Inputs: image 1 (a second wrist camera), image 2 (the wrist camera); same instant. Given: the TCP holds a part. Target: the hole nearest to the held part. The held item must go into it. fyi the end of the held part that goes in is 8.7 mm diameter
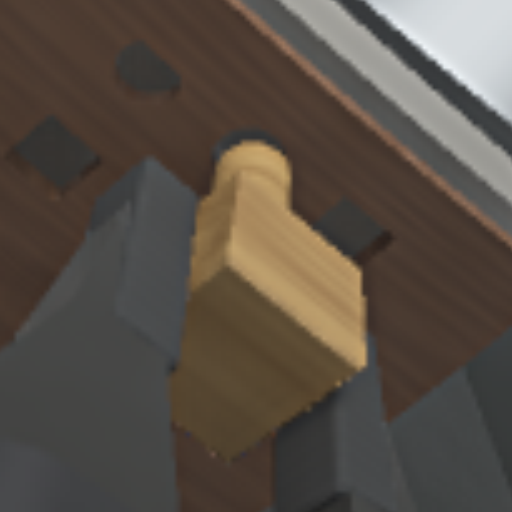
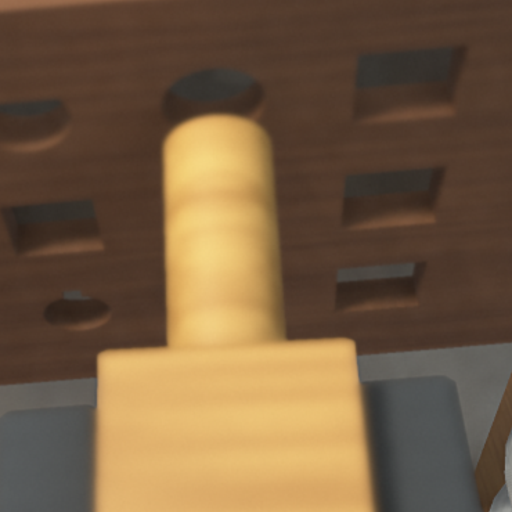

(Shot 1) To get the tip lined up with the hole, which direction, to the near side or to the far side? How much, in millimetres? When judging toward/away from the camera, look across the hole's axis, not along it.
far side, 0.7 mm
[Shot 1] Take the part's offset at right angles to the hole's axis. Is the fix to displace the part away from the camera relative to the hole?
Yes
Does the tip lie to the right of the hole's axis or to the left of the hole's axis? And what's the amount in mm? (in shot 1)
right, 0.5 mm
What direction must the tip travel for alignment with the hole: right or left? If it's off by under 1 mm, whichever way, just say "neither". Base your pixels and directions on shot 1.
neither
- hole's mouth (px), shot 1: [248, 160]
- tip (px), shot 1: [252, 175]
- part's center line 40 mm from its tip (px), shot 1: [228, 366]
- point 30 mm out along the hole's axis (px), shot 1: [244, 287]
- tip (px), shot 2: [217, 148]
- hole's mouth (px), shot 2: [213, 103]
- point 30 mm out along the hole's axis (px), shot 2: [244, 425]
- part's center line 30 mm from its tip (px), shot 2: [234, 499]
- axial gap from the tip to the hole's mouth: 5.5 mm
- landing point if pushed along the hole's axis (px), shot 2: [212, 97]
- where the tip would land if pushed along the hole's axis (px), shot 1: [253, 155]
